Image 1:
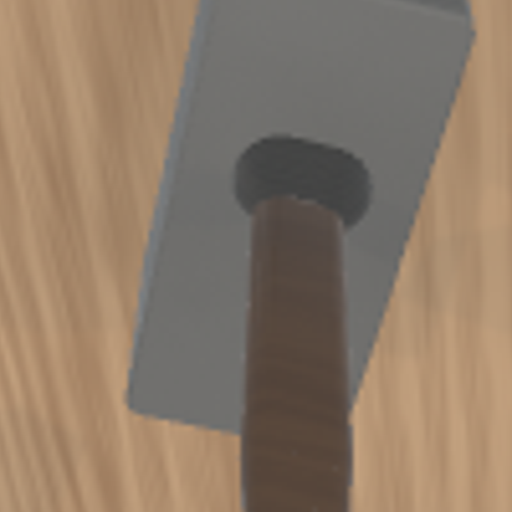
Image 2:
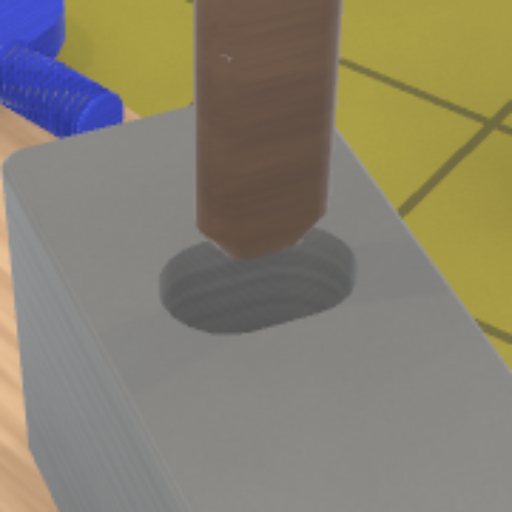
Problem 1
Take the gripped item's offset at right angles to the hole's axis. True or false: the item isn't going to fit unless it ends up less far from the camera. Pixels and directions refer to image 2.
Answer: False
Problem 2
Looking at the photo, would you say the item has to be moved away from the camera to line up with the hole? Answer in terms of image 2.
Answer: Yes
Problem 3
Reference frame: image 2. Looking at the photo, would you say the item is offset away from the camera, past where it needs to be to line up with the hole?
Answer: No
